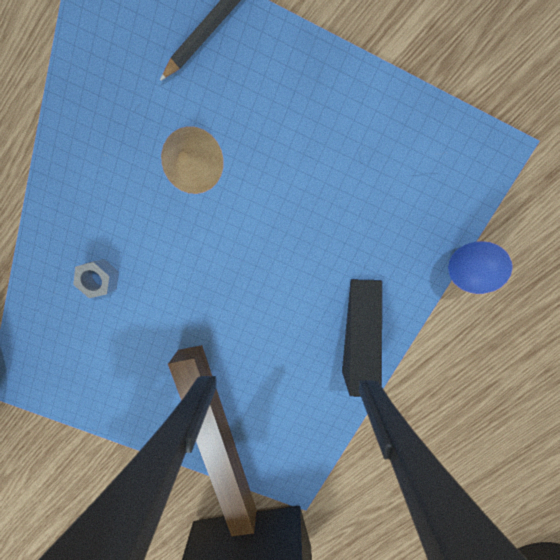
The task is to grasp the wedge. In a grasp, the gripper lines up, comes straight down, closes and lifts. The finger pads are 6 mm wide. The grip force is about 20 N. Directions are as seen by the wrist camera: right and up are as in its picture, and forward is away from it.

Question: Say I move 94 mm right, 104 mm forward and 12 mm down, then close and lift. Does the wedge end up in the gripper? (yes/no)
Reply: no
